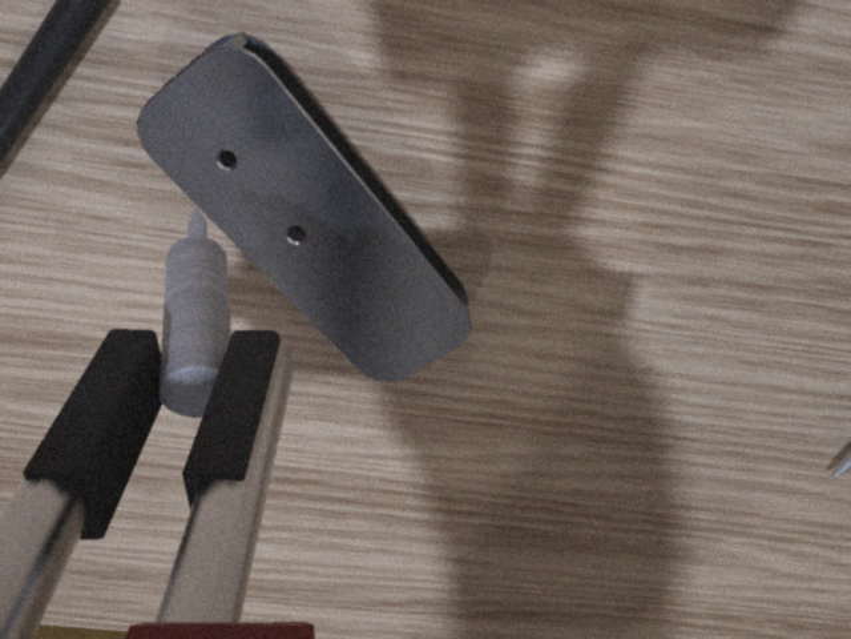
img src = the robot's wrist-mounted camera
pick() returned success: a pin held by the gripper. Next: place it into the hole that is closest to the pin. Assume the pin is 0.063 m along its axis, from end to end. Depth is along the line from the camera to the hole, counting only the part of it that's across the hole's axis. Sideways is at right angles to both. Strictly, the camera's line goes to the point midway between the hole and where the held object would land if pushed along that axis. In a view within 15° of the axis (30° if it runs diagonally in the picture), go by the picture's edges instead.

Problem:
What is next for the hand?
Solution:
Swing the pin's rear end 14 degrees to the left, pivoting on its tip. Move the pin 4.2 mm nearer to the camera. Then guide it straight in.
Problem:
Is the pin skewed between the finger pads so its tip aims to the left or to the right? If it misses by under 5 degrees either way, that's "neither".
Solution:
Left
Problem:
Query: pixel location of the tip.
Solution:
[197, 209]
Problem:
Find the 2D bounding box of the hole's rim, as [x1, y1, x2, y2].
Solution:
[217, 151, 236, 168]
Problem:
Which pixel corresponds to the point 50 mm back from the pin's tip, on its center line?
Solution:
[197, 349]
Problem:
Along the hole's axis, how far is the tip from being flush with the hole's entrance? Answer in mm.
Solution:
23.8 mm
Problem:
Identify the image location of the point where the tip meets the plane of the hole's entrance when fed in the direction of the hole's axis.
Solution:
[218, 171]
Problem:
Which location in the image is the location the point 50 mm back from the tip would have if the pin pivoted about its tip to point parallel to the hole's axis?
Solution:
[129, 325]
